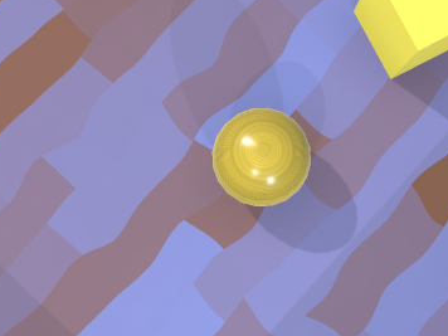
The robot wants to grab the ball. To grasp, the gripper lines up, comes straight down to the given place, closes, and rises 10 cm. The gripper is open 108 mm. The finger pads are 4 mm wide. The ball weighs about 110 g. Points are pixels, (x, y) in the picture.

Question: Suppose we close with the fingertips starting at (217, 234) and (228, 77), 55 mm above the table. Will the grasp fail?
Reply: Yes.
